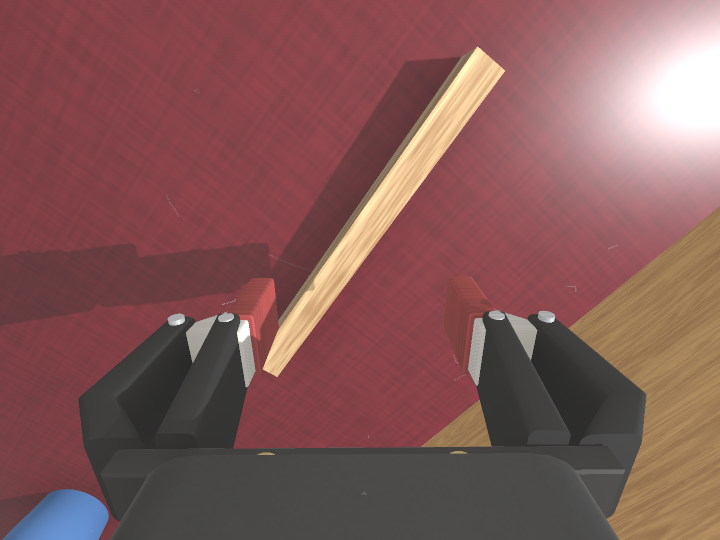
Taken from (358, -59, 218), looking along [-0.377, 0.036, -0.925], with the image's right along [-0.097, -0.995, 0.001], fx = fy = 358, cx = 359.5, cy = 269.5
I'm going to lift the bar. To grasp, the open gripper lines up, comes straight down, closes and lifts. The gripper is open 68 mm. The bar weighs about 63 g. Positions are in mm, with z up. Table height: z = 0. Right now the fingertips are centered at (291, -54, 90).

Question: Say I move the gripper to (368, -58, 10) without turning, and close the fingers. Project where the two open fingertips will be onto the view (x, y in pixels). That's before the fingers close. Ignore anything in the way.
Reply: (290, 104) and (419, 102)

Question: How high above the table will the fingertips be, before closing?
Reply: 10 mm

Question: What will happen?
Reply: A finger hits the bar on the way in.
